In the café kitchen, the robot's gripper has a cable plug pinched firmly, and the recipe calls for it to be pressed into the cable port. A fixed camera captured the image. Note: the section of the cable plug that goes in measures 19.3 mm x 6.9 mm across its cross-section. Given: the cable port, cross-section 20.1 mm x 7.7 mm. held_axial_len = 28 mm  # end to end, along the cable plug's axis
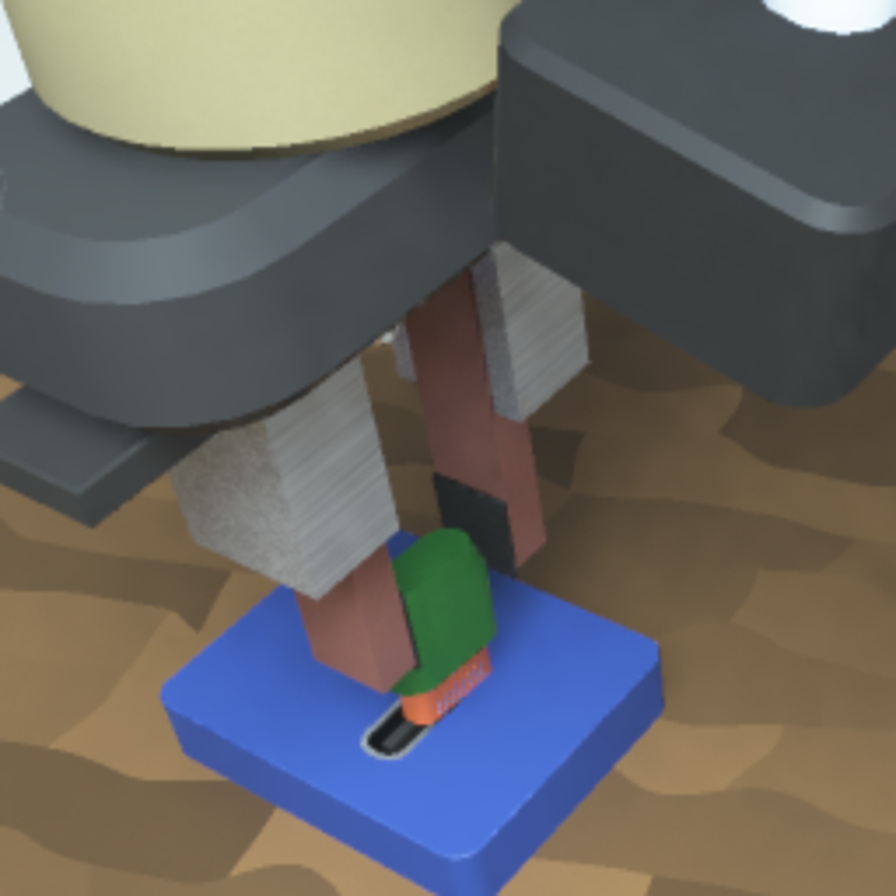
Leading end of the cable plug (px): (448, 691)
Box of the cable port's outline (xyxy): [360, 673, 466, 760]
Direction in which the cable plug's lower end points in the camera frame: [0.09, 0.73, 0.68]
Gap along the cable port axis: 2 mm
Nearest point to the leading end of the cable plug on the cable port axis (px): (412, 708)
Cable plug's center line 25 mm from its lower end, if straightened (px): (424, 587)
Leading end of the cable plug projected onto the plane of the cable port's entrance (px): (450, 699)
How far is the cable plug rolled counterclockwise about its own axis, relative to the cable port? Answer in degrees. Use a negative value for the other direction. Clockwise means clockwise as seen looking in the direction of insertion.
0.0
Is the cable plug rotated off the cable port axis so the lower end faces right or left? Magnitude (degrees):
Left, 1.3°
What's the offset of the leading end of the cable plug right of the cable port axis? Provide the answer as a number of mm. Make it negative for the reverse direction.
+7
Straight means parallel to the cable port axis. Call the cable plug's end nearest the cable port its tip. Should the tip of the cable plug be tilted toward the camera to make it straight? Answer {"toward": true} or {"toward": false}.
{"toward": false}
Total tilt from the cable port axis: 5.7°
